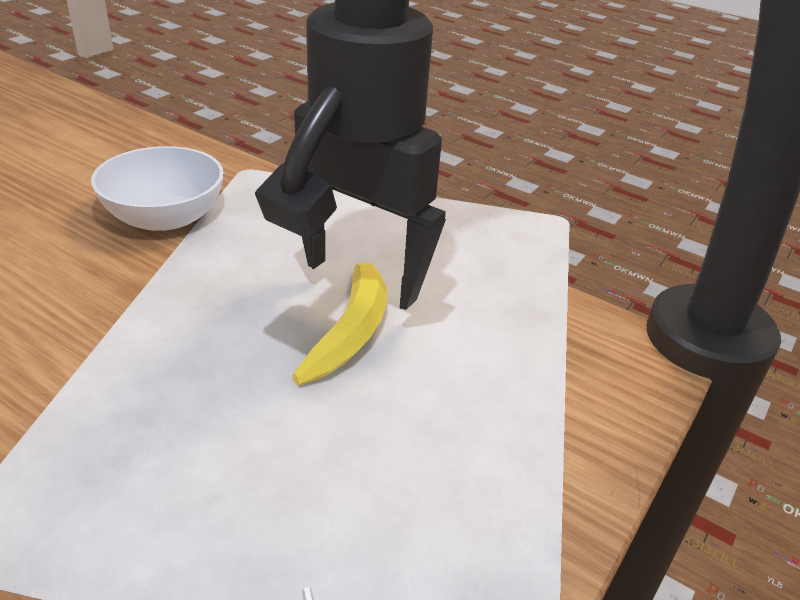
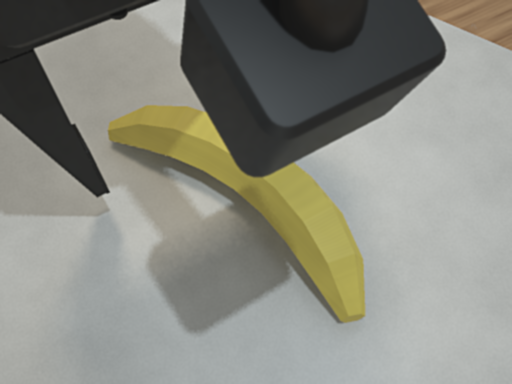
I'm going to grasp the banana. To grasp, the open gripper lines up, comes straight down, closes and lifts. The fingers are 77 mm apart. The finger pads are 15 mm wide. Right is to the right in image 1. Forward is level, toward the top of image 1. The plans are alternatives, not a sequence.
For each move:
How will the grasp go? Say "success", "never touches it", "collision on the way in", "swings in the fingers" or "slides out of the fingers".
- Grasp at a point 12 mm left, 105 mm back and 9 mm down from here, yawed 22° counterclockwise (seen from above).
never touches it
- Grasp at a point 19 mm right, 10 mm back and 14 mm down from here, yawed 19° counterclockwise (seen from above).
success
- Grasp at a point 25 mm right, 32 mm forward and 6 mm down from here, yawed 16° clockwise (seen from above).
never touches it
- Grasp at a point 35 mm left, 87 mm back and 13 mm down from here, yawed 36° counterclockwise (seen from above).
slides out of the fingers
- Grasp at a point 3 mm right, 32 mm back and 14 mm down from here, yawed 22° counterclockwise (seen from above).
success
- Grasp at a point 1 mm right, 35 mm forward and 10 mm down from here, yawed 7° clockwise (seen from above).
slides out of the fingers
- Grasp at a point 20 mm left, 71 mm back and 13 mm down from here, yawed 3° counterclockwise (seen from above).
success
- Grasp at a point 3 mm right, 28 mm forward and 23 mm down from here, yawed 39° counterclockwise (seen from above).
collision on the way in
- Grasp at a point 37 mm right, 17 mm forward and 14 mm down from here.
collision on the way in
